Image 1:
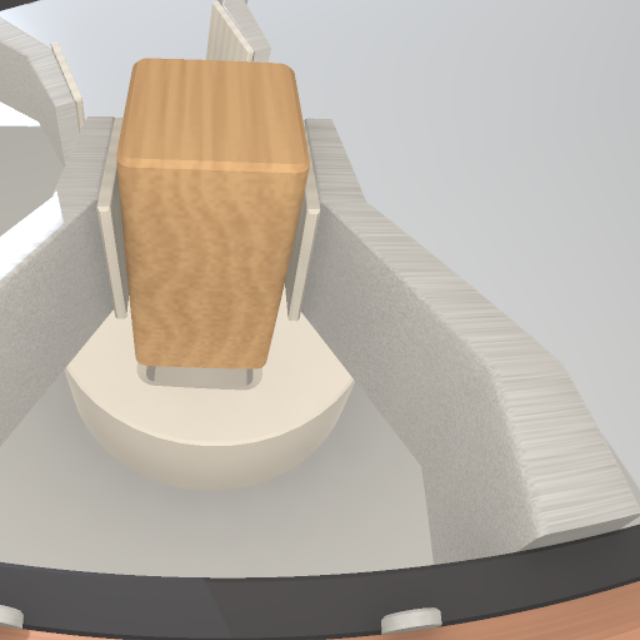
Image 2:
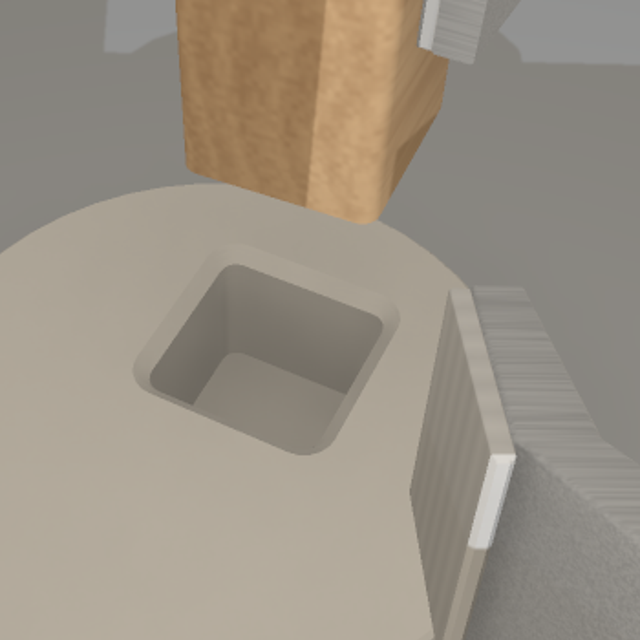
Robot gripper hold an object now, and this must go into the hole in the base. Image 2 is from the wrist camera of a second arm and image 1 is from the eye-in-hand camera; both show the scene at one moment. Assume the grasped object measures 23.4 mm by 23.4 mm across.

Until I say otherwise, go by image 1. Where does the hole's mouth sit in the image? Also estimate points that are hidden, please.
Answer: [201, 334]

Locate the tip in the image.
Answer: [202, 315]

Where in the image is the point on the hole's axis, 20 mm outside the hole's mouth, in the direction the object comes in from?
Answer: [203, 281]

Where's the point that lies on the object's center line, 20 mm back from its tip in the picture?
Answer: [206, 246]

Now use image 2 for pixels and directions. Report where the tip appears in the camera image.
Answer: [315, 137]

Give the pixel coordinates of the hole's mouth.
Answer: [267, 342]

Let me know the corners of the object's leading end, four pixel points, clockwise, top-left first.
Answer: [268, 59], [437, 105], [368, 227], [188, 171]

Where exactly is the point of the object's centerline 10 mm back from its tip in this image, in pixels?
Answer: [318, 65]

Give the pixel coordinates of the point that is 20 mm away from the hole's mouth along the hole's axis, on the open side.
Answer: [270, 234]

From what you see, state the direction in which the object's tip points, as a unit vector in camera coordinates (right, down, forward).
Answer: [0.05, 0.57, 0.82]

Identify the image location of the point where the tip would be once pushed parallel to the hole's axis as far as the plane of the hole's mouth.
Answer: [305, 279]

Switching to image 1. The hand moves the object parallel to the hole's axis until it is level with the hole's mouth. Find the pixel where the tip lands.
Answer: [200, 379]

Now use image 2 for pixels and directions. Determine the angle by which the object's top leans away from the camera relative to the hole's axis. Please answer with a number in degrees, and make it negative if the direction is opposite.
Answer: 1

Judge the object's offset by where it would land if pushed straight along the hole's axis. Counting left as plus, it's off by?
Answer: -4.6 mm

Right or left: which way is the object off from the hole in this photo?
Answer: It's off to the right.

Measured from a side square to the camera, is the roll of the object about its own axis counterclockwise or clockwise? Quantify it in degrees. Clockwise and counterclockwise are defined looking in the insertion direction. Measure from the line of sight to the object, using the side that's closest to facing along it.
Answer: 21° clockwise

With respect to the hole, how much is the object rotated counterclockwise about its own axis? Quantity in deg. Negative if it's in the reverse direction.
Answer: 2

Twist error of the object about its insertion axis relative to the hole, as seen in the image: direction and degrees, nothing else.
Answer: counterclockwise 2°

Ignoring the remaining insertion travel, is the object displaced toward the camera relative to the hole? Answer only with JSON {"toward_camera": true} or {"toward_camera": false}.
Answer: {"toward_camera": false}

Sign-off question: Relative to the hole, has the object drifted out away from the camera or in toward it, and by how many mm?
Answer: Out away from the camera, 10.9 mm
